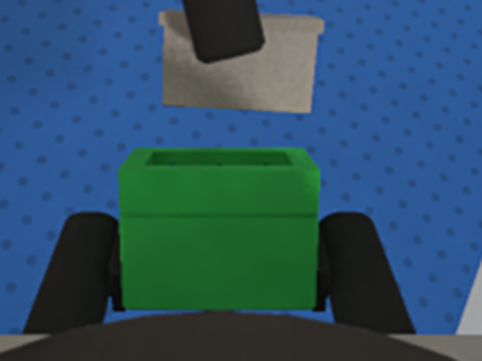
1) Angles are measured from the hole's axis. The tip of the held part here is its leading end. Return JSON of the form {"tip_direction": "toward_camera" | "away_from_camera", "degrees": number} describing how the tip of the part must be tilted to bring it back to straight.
{"tip_direction": "toward_camera", "degrees": 6}
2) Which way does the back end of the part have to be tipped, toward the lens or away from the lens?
Away from the lens
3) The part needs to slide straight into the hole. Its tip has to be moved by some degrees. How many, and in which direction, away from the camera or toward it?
6 degrees, toward the camera.
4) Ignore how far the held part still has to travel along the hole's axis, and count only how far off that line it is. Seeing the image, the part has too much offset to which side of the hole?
The right
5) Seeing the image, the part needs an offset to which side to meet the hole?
The left
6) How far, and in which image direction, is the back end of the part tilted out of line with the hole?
3° to the right
